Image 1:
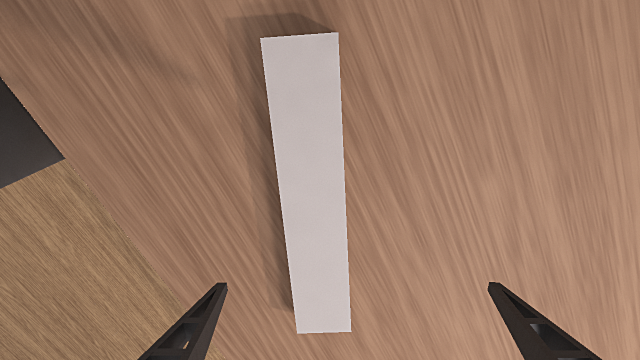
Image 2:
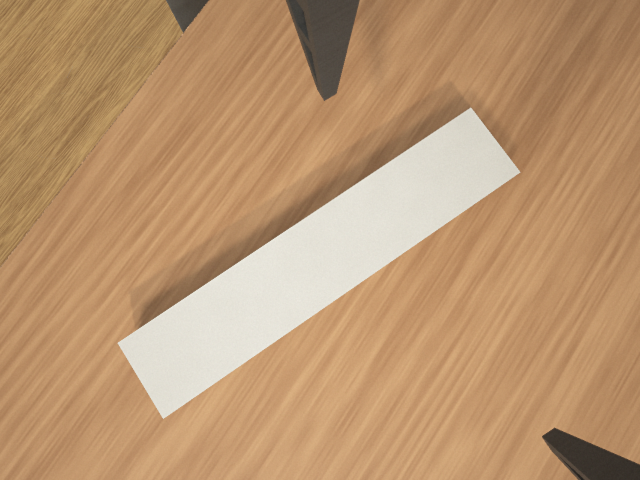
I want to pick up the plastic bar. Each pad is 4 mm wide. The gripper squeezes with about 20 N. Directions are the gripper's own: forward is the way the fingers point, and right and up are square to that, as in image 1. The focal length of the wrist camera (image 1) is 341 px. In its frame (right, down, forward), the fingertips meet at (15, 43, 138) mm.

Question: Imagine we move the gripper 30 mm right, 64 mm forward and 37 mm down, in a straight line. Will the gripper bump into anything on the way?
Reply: No.
